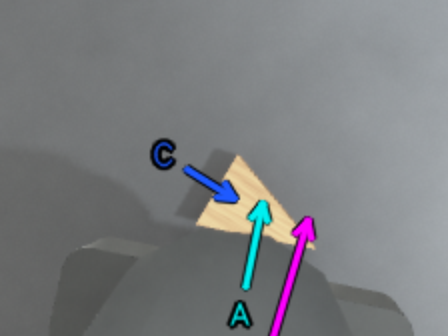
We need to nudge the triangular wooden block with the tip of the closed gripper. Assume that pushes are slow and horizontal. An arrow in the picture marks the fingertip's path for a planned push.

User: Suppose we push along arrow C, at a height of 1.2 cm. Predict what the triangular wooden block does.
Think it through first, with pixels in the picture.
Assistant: The push goes from [187, 169] to [234, 198].
In the picture, it goes mostly right.
The center of mass is at [250, 208].
The push's line passes through the center of mass.
Pushing right, through the center of mass, slides it with almost no turn.
Answer: It slides along with almost no turn.
